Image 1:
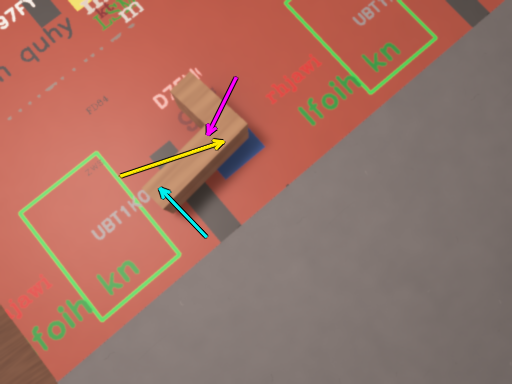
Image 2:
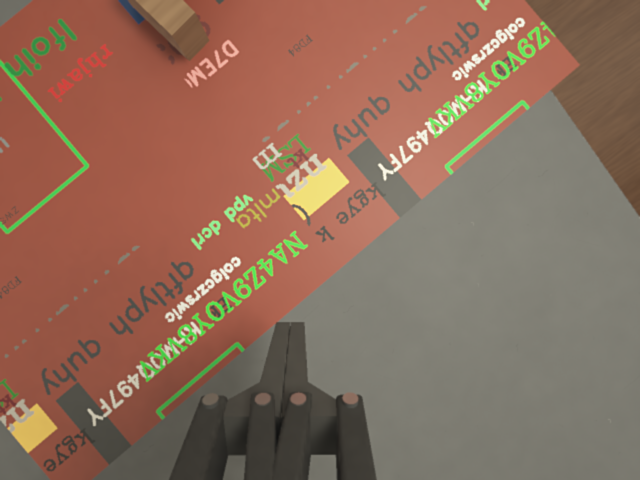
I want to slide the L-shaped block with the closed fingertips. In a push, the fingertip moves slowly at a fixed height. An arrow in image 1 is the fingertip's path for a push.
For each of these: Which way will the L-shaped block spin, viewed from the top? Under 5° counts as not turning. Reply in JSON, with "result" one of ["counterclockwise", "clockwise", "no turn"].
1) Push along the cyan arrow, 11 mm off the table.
{"result": "clockwise"}
